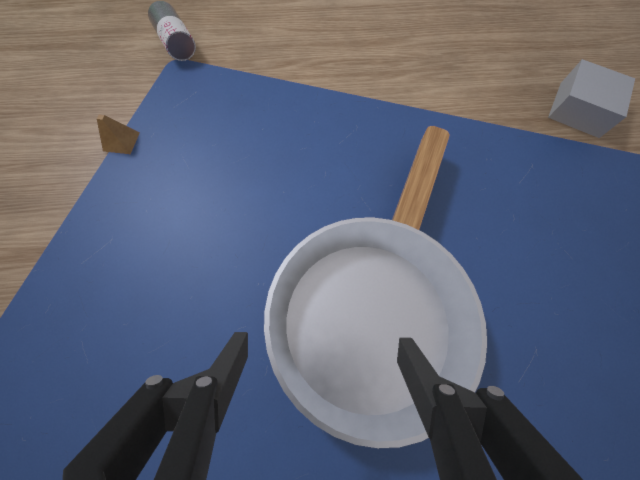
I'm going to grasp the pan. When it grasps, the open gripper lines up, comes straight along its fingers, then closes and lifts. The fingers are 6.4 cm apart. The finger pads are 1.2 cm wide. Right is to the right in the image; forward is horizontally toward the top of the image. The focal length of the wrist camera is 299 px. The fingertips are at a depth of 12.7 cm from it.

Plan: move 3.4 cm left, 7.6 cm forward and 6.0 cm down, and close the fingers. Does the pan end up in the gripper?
No.

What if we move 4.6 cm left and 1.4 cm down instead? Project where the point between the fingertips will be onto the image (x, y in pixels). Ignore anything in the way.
[224, 348]

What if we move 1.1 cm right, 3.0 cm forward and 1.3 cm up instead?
[348, 270]

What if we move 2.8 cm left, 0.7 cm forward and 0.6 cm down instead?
[260, 331]

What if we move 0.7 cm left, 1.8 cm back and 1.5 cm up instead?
[305, 400]
